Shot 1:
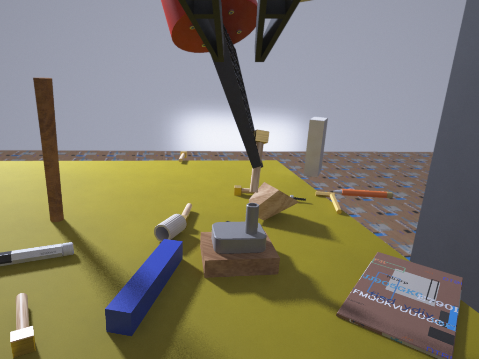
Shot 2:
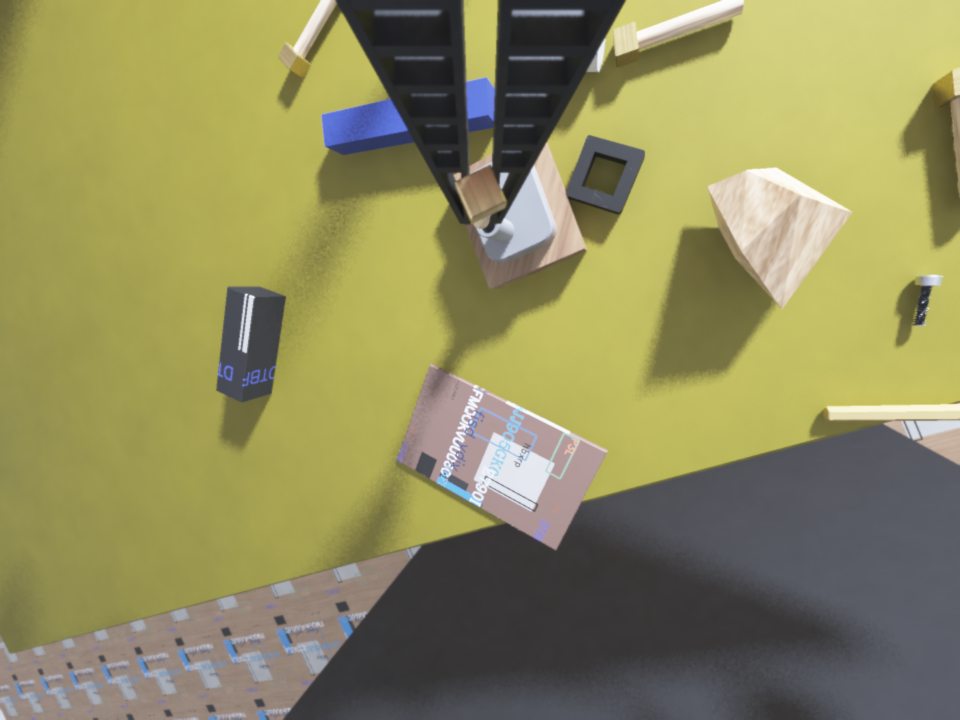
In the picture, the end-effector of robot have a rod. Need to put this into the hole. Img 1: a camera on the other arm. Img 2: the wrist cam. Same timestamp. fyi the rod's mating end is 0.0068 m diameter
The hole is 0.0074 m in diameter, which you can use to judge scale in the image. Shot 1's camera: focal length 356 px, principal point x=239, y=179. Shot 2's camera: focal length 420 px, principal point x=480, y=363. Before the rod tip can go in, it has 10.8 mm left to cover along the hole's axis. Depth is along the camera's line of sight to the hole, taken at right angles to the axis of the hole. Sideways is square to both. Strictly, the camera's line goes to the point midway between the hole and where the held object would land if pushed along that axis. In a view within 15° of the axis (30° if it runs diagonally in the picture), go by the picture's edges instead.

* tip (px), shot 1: x=253, y=192
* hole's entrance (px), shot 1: x=252, y=204
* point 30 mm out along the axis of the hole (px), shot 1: x=255, y=169
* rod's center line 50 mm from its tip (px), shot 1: x=261, y=132
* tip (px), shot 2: x=480, y=219
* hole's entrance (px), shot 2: x=487, y=224
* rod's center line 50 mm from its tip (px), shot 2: x=480, y=192
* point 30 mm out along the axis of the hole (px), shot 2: x=460, y=213
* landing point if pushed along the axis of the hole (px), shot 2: x=489, y=223
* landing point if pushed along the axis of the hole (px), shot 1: x=252, y=204

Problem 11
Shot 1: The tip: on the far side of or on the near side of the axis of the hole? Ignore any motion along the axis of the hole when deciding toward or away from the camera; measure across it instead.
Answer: far side

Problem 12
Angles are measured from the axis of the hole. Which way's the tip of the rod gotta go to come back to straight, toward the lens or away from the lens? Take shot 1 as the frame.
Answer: Away

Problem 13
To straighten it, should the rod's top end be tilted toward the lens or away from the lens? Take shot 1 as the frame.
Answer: Toward the lens, 19 degrees.

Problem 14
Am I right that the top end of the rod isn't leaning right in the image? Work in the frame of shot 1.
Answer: No

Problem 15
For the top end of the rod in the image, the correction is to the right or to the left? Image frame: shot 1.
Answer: left
